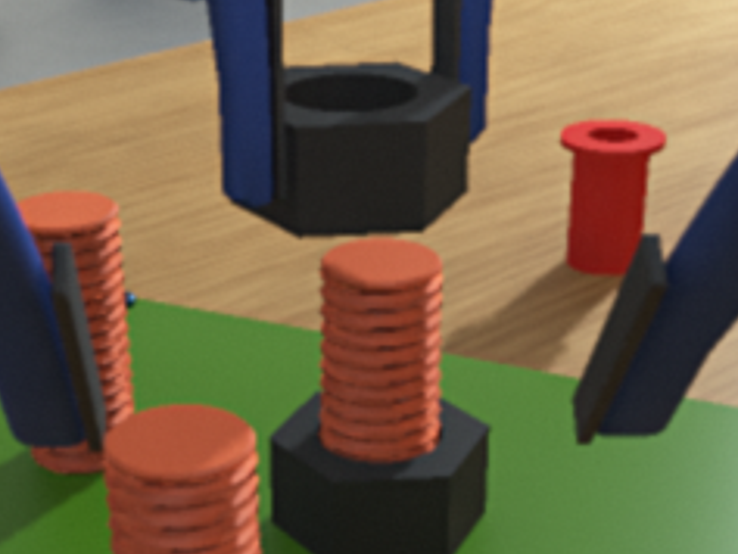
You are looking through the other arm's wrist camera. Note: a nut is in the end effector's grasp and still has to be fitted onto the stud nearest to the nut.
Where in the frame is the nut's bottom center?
[349, 199]
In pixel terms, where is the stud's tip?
[380, 259]
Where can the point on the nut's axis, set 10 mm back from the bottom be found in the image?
[349, 137]
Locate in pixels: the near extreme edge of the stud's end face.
[381, 281]
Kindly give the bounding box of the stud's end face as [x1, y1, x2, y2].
[323, 238, 438, 281]
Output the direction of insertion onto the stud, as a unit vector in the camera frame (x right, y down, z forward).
[0.03, 0.88, 0.47]
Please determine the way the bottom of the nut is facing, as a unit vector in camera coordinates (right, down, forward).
[0.03, 0.88, 0.47]
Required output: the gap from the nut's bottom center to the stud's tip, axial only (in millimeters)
9.5
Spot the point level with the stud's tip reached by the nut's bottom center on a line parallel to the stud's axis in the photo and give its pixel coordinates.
[349, 256]
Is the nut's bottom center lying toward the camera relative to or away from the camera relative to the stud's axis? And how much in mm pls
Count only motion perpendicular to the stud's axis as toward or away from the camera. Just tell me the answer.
1.1 mm away
